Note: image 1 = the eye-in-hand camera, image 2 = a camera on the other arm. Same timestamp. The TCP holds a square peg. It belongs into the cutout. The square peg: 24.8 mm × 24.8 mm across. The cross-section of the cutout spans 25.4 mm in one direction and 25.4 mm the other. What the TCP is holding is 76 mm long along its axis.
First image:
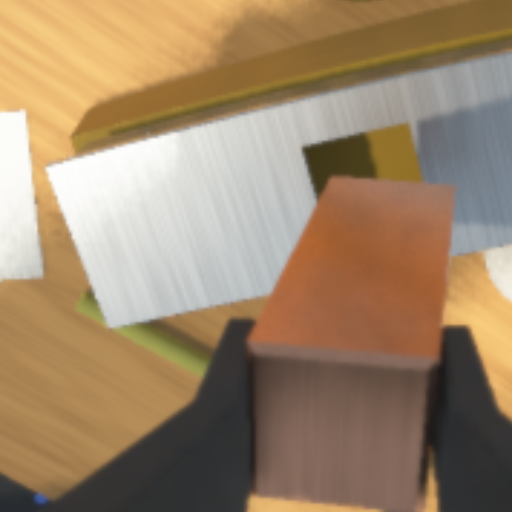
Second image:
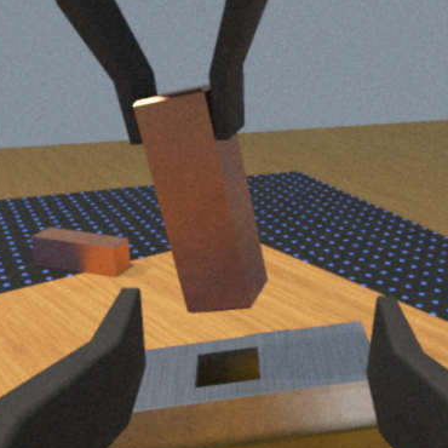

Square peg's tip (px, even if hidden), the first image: (390, 236)
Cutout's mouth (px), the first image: (367, 184)
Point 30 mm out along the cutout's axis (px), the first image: (362, 235)
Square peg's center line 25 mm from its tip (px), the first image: (377, 285)
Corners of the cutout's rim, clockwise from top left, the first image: (300, 146), (408, 122), (432, 222), (329, 244)
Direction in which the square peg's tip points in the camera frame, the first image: [0.13, -0.44, 0.89]
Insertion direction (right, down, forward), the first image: [0.05, -0.48, 0.87]
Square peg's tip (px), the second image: (229, 298)
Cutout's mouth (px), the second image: (227, 366)
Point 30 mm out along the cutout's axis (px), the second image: (215, 298)
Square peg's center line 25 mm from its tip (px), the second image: (214, 235)
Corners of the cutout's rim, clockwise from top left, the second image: (197, 354), (257, 346), (260, 379), (194, 388)
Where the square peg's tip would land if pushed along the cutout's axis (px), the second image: (241, 366)
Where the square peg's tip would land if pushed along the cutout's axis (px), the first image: (392, 185)
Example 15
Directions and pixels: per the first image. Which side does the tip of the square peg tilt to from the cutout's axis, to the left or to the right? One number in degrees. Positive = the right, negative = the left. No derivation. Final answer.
5
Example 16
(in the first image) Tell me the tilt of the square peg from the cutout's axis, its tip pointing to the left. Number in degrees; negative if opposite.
-5
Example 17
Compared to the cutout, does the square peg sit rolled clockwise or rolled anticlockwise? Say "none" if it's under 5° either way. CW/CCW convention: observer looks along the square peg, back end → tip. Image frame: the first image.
Clockwise
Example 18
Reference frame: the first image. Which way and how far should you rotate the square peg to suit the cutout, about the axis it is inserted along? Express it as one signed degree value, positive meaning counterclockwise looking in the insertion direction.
+16°
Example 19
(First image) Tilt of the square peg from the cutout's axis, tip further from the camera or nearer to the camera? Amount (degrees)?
3° further
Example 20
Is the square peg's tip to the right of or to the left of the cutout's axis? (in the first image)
Right
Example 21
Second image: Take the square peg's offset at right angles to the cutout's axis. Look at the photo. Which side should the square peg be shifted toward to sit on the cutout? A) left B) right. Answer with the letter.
A
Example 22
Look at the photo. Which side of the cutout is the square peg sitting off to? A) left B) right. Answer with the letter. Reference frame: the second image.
B
